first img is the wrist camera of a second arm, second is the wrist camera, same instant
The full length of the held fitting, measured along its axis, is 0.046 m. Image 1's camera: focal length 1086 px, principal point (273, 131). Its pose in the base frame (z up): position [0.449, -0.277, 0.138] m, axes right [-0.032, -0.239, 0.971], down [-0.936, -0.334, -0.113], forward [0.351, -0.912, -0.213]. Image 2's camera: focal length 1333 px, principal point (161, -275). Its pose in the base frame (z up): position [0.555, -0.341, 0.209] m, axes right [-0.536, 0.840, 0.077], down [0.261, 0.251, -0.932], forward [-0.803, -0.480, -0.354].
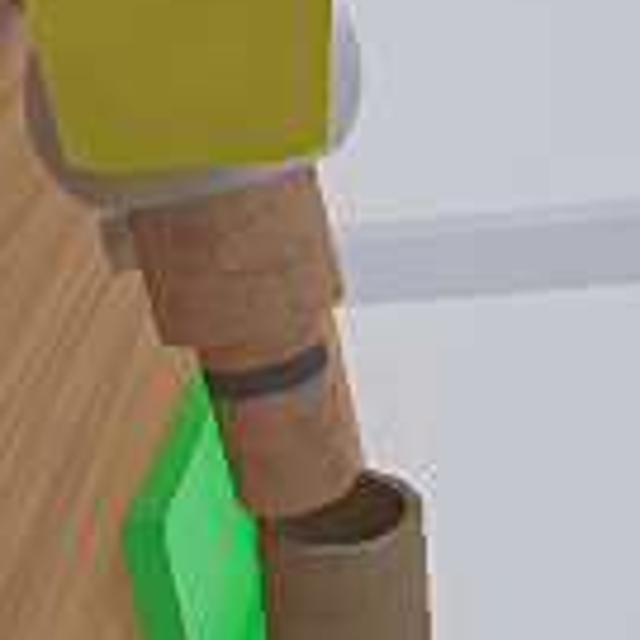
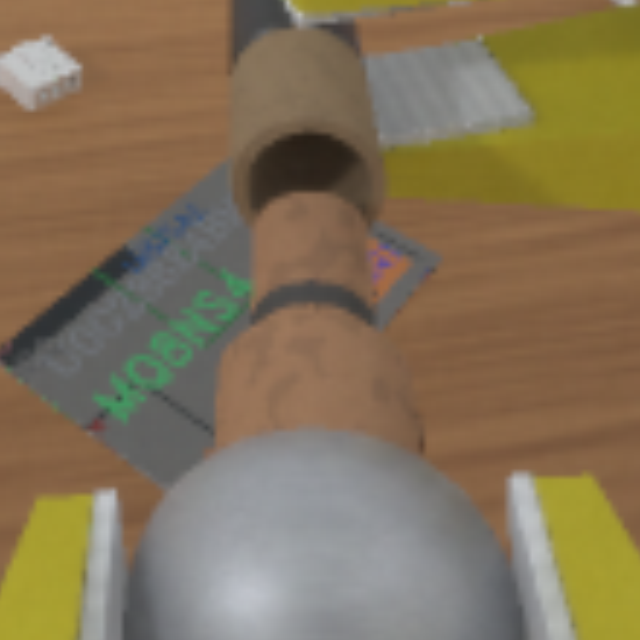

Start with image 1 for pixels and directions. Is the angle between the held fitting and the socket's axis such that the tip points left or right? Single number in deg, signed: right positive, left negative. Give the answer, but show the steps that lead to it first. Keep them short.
Tip at (296, 487)
30 mm back along its center line: (217, 173)
If it were straight, that would be at (269, 167)
The difference has a component of 54.0 px left
At about 11.34 px/mm, that's 54.0 / 11.34 = 4.8 mm
Its rear end leans asin(4.8 / 30) = 9° that way, so its tip points right
Answer: 9
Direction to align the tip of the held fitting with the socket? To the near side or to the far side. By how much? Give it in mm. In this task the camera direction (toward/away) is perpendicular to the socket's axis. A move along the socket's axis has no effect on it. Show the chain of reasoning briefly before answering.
Image 1: tip at (296, 487), socket at (337, 508)
Image 2: tip at (310, 231), socket at (308, 186)
Let g be the gap along the axis, d the offset away from image 1's camera, and s the offset to the right in image 1
s ≈ -3.6 mm
In image 1 it looks 2.1 mm out along the axis: 0.88 g + 0.48 d + 0.01 s = 2.1
In image 2 it looks -0.3 mm across the axis (right is positive): -1.0 d + 0.01 s = -0.3
Solving: g = 2.3 mm, d = 0.3 mm
Answer: near side, 0.3 mm
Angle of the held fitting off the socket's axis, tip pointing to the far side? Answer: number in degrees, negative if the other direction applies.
-3
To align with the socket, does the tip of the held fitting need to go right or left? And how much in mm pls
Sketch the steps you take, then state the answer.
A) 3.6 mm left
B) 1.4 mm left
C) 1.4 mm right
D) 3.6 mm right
Tip at (296, 487), socket at (337, 508)
Gap along the axis ≈ 2.2 mm
Pushed straight in, it lands at (298, 509)
Its miss has a component of 39.1 px left
Scale that way ≈ 10.87 px/mm
Offset = 39.1 / 10.87 = 3.6 mm
Answer: D
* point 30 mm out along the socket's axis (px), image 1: (313, 190)
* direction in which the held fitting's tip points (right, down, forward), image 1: [0.24, 0.97, 0.10]
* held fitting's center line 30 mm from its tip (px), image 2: (318, 524)
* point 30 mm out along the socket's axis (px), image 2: (333, 421)
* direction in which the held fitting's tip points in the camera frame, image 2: [0.08, -0.44, 0.89]
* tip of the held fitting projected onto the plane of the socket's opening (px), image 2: (308, 217)
